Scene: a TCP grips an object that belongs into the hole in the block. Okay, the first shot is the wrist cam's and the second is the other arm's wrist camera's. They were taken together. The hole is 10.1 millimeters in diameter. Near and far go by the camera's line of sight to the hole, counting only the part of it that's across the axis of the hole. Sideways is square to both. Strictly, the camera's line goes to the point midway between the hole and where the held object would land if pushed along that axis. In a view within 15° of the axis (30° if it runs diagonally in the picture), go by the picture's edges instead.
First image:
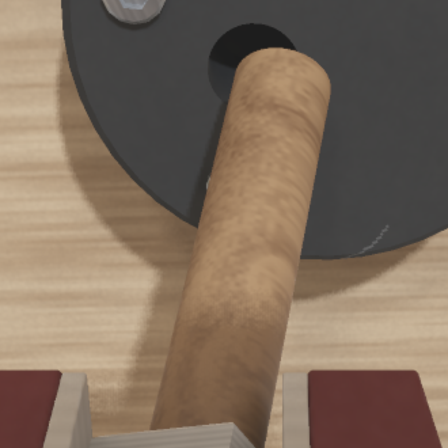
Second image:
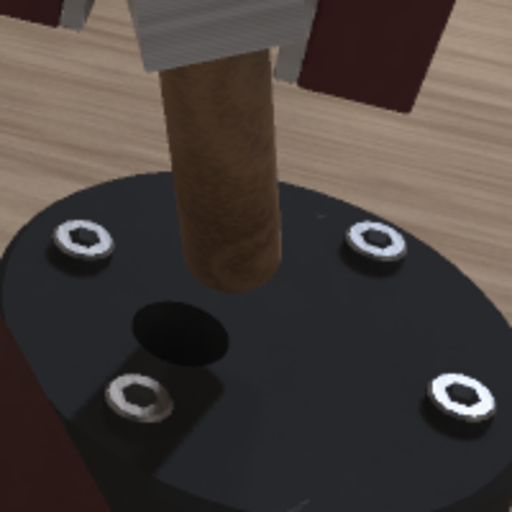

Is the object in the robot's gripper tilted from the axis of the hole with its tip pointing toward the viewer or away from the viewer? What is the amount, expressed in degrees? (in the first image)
25.8 degrees toward
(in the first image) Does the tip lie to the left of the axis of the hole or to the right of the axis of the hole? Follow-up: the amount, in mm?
3.0 mm right
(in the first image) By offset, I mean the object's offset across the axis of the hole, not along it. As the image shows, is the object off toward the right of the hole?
Yes
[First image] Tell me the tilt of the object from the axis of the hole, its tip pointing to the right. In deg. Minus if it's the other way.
8.5
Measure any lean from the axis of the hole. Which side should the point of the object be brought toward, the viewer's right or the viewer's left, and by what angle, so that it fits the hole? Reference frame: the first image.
The viewer's left, 8.5°
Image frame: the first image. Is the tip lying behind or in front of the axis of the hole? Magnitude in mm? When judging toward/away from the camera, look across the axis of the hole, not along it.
2.2 mm in front
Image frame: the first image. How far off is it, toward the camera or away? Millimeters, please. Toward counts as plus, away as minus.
+2.2 mm
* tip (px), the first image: (282, 84)
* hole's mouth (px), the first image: (254, 69)
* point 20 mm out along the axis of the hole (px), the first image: (250, 140)
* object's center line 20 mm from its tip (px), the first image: (249, 240)
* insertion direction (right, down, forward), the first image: [0.00, -0.53, 0.84]
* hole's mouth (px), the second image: (180, 333)
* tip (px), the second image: (232, 250)
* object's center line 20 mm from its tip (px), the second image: (222, 146)
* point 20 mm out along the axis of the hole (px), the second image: (216, 180)
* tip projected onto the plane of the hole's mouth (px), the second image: (212, 329)
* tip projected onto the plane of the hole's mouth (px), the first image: (282, 50)
